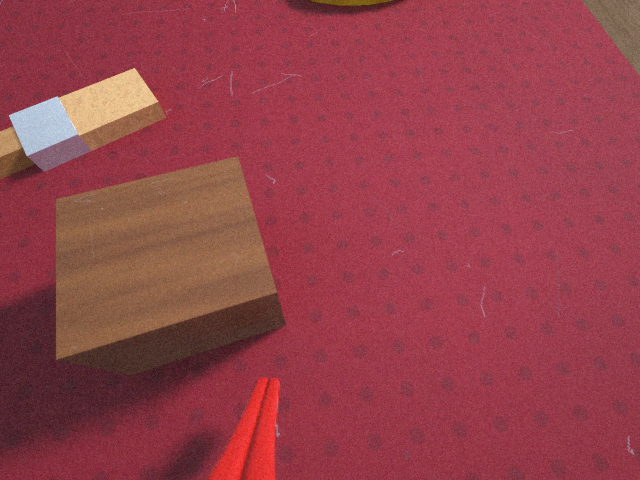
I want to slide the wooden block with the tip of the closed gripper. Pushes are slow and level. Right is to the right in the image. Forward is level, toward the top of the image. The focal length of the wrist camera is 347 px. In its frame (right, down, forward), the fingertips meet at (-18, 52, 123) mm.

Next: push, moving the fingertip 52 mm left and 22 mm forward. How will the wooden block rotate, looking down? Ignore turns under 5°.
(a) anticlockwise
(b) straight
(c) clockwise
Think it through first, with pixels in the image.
The push goes from (268, 386) to (134, 323).
In the image, it goes mostly left.
The center of mass is at (183, 268).
The push's line passes below the center of mass.
Pushing left, below the center of mass, turns it clockwise.
Answer: c

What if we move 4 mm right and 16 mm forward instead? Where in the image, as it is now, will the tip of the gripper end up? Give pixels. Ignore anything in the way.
(282, 340)
